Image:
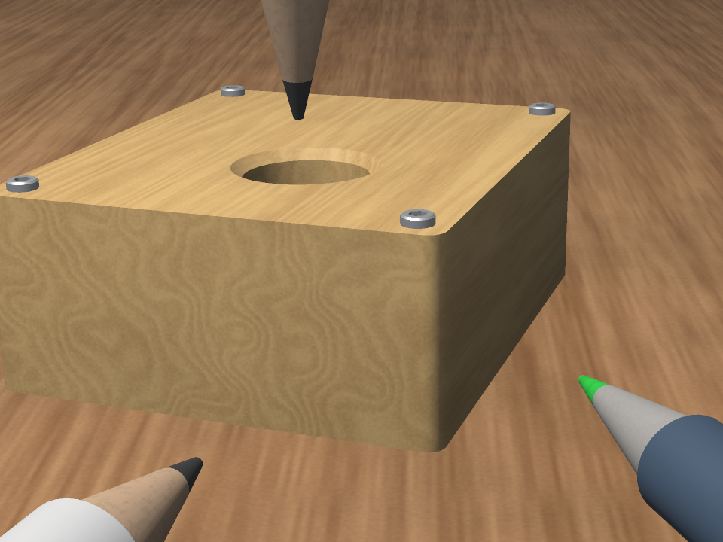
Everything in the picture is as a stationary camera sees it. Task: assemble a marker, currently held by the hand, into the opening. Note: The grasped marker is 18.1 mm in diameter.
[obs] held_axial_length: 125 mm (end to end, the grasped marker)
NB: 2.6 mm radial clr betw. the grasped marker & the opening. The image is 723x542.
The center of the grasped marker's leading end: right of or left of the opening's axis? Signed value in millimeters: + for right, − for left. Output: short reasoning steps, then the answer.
Leading end at [298, 118], opening at [305, 165]
Gap along the axis ≈ 8.7 mm
Pushed straight in, it lands at [299, 165]
Its miss has a component of 5.9 px left
Scale that way ≈ 5.52 px/mm
Offset = 5.9 / 5.52 = 1.1 mm
Answer: -1.1
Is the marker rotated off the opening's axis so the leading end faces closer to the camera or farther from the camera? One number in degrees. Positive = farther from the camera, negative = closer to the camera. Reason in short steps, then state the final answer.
Leading end at [298, 118]
20 mm back along its center line: [295, 7]
If it were straight, that would be at [295, 5]
The difference has a component of 1.6 px closer to the camera
At about 0.79 px/mm, that's 1.6 / 0.79 = 2.0 mm
Its top leans asin(2.0 / 20) = 6° that way, so its leading end points farther from the camera
Answer: 6
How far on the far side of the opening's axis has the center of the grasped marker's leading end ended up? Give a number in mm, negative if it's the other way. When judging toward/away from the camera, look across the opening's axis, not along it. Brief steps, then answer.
Leading end at [298, 118], opening at [305, 165]
Gap along the axis ≈ 8.7 mm
Pushed straight in, it lands at [299, 165]
Its miss has a component of 0.1 px closer to the camera
Scale that way ≈ 1.36 px/mm
Offset = 0.1 / 1.36 = 0.1 mm
Answer: -0.1
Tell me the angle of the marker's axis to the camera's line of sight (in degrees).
72
